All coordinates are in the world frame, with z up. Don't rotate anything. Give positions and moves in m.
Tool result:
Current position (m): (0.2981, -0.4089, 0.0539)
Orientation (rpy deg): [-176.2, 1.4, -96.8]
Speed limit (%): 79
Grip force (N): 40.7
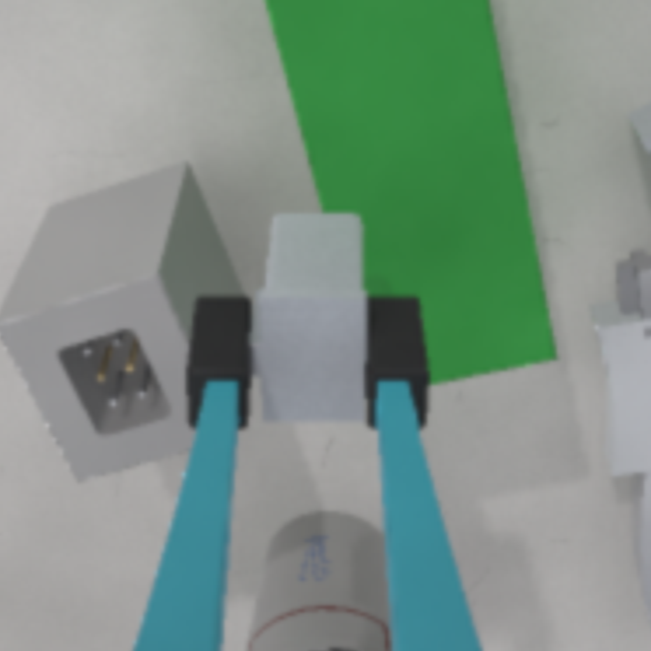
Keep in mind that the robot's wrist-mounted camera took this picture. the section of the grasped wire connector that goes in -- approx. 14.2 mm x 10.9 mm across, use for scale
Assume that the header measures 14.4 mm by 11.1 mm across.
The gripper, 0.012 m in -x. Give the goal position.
(0.2861, -0.4089, 0.0539)

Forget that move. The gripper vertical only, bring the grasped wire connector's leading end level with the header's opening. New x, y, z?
(0.2981, -0.4089, 0.0537)

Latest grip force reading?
40.7 N
